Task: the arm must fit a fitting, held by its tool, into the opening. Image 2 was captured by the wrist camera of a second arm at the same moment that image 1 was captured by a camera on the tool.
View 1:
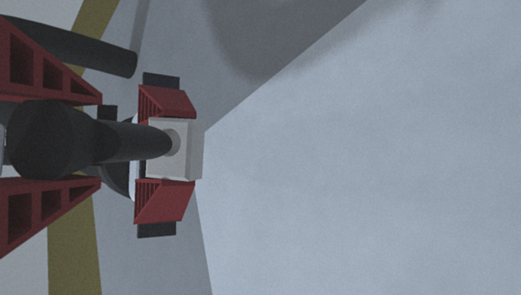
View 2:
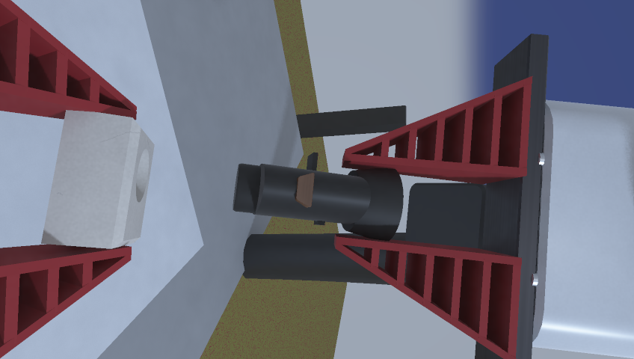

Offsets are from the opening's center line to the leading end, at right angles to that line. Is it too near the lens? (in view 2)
No

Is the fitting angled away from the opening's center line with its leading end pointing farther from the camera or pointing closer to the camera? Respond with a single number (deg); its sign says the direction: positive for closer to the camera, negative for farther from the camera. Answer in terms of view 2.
0.0

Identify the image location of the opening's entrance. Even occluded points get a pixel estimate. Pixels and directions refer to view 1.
(167, 142)

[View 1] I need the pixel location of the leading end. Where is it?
(143, 141)

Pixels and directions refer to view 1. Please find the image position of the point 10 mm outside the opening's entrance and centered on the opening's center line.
(156, 142)

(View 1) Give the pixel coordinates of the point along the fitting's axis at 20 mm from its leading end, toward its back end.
(110, 141)

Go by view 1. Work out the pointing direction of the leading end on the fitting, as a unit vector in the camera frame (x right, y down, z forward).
[0.26, 0.00, 0.96]

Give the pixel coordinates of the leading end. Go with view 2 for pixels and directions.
(235, 187)

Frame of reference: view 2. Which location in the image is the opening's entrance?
(142, 175)

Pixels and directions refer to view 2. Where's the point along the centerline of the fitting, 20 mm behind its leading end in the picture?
(302, 194)

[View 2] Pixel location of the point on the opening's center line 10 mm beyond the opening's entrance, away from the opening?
(181, 180)

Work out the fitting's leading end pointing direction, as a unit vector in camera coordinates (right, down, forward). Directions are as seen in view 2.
[-0.96, -0.12, -0.24]

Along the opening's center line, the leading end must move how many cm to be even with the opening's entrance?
2.5 cm

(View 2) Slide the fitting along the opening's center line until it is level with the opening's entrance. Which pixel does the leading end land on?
(145, 176)

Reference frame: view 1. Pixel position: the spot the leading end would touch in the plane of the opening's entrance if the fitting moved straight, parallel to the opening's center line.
(174, 142)
